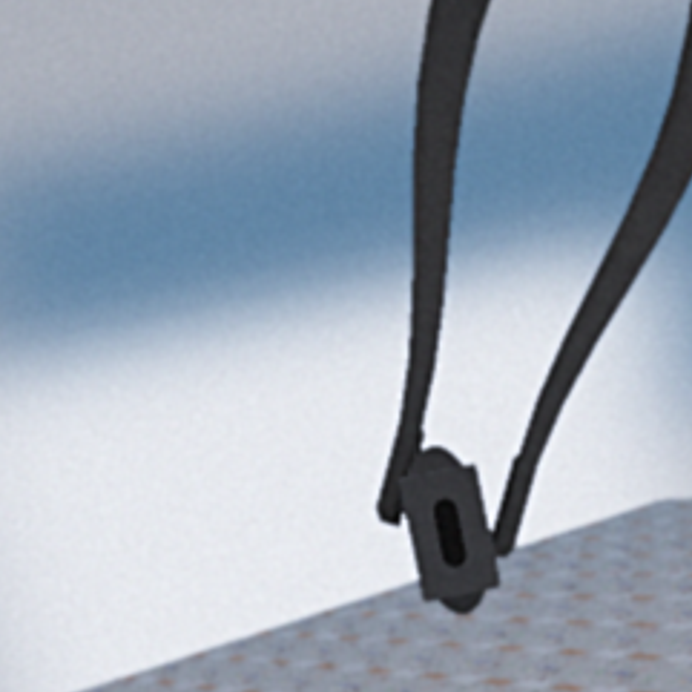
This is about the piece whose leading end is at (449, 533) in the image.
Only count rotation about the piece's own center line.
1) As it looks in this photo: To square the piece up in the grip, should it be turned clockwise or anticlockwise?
clockwise
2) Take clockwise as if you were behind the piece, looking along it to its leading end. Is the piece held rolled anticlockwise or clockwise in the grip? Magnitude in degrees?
27° clockwise
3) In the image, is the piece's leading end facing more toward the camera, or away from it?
toward
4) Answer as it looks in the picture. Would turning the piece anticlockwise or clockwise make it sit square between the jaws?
clockwise
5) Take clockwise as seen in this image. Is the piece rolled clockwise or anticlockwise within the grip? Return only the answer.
anticlockwise
